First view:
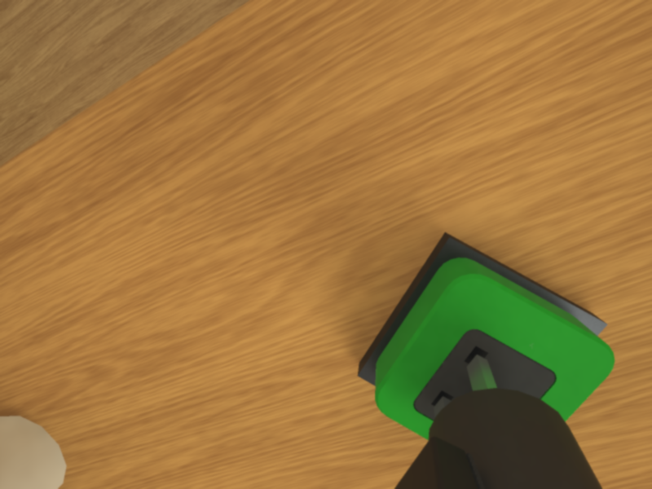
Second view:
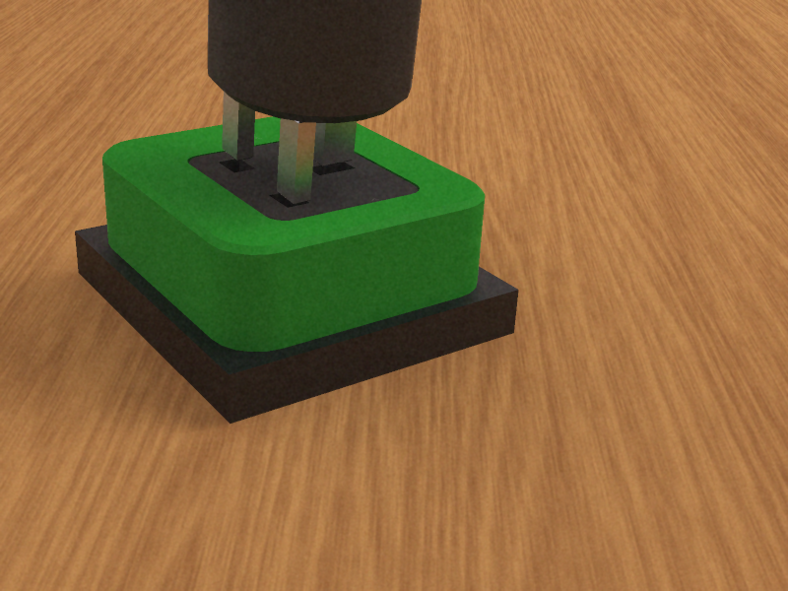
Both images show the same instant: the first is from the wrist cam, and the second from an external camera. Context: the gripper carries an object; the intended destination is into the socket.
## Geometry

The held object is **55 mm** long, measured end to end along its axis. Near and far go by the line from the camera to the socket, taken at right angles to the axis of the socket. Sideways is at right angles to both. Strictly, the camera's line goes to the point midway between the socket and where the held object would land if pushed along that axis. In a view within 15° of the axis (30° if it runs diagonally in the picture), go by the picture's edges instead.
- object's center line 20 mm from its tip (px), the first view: (496, 442)
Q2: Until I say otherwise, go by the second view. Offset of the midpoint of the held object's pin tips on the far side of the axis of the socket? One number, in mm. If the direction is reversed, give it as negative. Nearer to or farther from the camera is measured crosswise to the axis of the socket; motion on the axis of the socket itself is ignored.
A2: -0.2
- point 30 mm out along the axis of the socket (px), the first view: (509, 460)
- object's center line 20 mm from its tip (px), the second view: (309, 77)
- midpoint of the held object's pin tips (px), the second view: (303, 167)
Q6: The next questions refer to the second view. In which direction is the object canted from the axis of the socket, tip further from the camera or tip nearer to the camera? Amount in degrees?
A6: 5° further
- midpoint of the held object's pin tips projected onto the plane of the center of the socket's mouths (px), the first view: (481, 393)
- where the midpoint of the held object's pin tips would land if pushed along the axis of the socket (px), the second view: (303, 174)
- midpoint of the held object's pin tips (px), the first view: (482, 396)
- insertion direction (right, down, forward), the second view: [-0.04, 0.89, 0.45]
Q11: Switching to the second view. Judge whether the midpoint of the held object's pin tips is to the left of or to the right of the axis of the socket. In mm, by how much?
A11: 0.4 mm right
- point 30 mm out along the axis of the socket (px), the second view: (302, 32)
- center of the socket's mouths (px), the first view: (481, 392)
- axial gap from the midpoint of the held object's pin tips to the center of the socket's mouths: 1.6 mm
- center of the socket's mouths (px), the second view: (301, 174)
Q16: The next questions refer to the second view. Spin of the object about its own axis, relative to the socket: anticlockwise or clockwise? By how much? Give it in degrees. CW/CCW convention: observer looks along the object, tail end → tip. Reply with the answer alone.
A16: 2° anticlockwise
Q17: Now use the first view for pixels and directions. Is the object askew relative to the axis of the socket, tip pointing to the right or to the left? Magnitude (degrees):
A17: 5° right
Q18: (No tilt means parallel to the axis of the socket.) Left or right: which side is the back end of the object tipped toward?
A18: Left
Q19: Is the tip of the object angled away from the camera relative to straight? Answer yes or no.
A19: no
